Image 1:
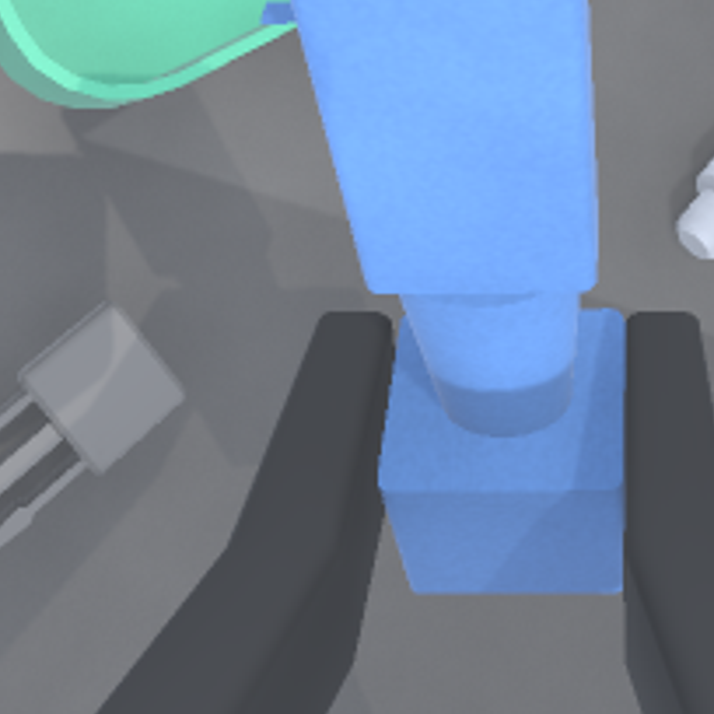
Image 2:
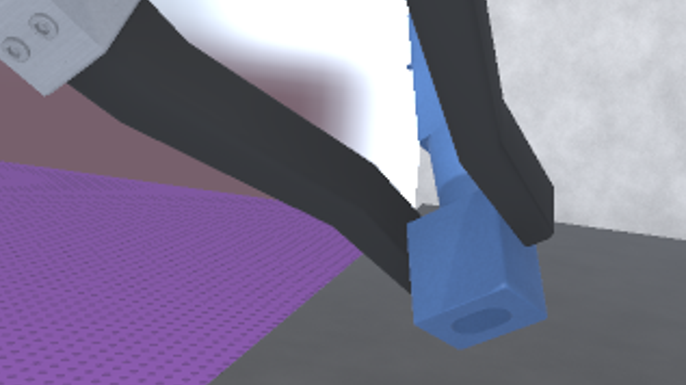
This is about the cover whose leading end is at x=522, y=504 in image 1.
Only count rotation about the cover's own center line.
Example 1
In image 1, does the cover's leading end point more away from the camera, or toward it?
Away
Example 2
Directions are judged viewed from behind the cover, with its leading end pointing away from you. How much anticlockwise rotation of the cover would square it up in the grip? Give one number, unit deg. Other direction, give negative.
0
